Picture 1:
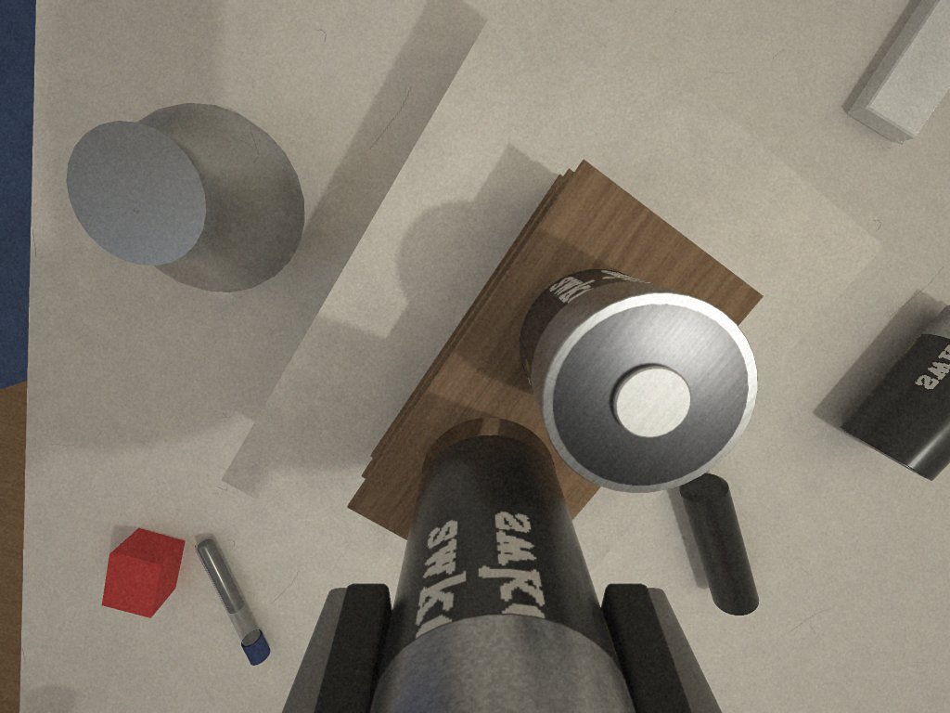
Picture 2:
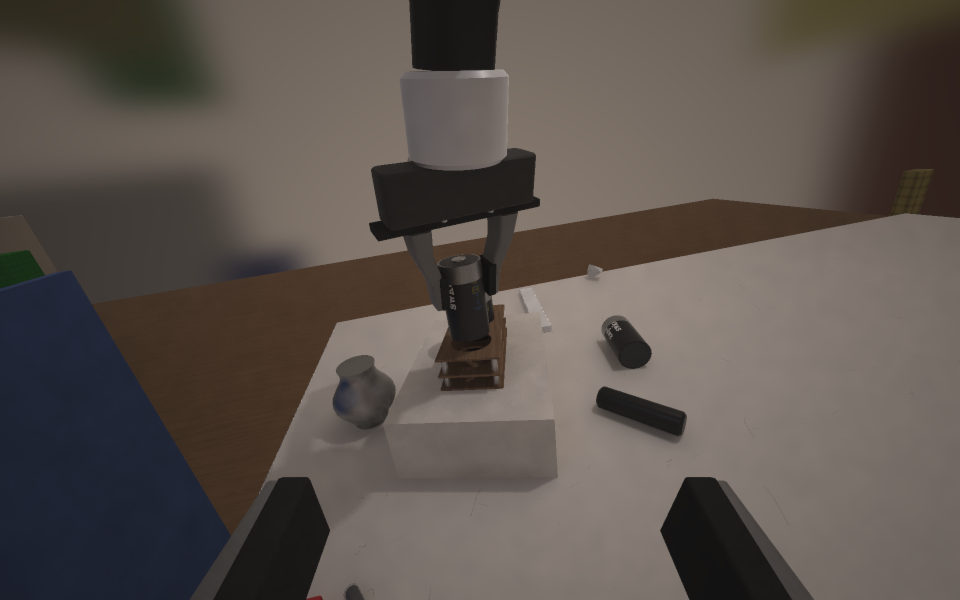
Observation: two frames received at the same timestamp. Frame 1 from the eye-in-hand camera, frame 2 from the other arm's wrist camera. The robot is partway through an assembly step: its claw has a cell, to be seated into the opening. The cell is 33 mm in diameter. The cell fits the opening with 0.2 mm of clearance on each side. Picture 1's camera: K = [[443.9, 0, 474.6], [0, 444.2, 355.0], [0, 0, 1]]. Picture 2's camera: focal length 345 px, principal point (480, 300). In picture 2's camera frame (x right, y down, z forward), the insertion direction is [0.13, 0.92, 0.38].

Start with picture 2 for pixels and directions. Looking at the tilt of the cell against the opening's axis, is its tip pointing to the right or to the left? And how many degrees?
0 degrees
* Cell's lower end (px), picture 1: (489, 499)
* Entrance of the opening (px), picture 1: (488, 479)
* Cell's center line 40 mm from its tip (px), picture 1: (498, 663)
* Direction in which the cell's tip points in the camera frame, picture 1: [0.00, -0.28, 0.96]
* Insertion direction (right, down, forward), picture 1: [0.00, -0.28, 0.96]
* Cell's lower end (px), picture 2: (469, 331)
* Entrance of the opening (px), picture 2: (471, 341)
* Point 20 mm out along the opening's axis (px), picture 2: (468, 319)
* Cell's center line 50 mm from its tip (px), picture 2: (460, 274)
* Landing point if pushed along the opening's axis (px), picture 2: (471, 341)
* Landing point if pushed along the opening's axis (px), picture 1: (488, 479)
